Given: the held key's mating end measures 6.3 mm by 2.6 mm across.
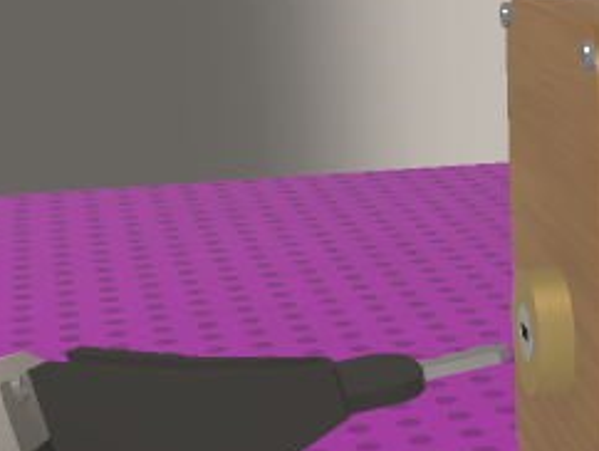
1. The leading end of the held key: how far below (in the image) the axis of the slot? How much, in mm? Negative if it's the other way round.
3.2
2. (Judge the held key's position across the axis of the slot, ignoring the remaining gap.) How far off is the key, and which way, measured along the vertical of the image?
3.2 mm toward the bottom
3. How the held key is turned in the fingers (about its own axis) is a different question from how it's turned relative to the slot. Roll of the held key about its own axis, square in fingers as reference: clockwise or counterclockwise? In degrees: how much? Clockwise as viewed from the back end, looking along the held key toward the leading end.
Can't tell exactly from this view: somewhere between 43.0 degrees clockwise and 5.0 degrees clockwise. A closer look or another angle would help.
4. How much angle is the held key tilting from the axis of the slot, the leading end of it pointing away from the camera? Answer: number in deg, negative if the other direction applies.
6.2
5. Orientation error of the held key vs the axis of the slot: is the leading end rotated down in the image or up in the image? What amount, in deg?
Up, 7.3 degrees
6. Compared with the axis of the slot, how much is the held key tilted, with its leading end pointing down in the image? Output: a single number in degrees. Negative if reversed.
-7.3
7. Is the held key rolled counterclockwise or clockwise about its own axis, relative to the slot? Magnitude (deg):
Can't tell exactly from this view: somewhere between 32.0 degrees clockwise and 7.0 degrees counterclockwise. A closer look or another angle would help.
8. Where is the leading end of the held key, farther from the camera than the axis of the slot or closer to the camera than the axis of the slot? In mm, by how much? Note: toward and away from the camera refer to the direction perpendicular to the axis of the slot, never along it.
Can't tell exactly from this view: somewhere between 16.0 mm closer and 5.0 mm closer. I'd look again from closer, or from another side.
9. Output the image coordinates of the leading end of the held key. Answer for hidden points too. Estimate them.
(508, 349)
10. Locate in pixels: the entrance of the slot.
(525, 332)
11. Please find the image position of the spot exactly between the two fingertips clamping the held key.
(340, 384)
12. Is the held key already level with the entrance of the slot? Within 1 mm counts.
No
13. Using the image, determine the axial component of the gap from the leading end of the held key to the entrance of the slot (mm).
5.5 mm
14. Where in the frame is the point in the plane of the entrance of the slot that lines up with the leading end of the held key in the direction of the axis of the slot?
(534, 347)
